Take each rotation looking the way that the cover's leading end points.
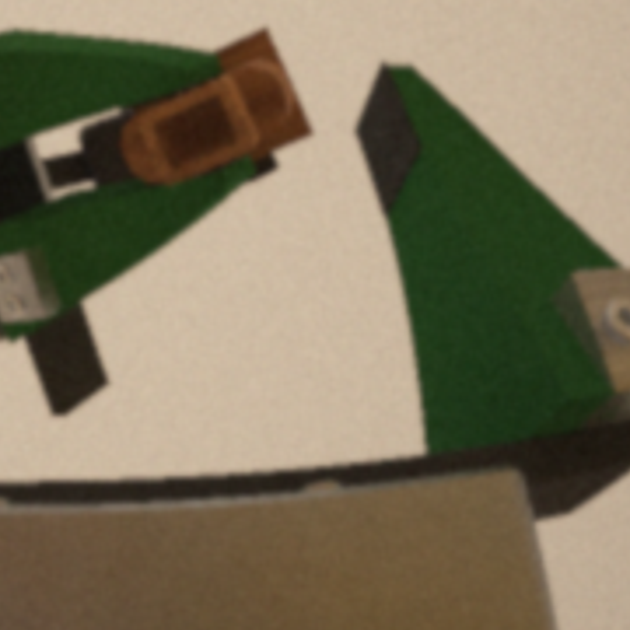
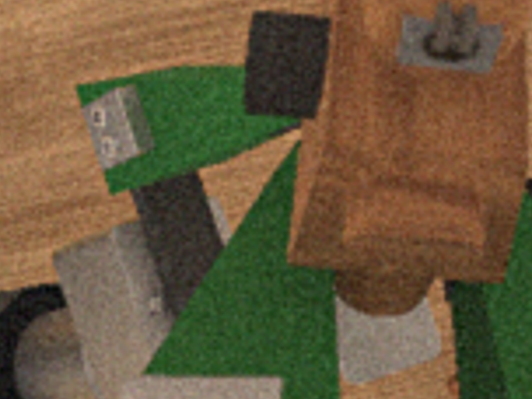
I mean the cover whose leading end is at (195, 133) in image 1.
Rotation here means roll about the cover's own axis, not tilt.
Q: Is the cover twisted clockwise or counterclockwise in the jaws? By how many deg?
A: clockwise, 6°

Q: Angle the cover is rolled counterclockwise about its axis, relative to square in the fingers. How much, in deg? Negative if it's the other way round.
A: -6

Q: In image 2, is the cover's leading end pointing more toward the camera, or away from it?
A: away

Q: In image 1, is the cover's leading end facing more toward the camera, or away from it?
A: toward
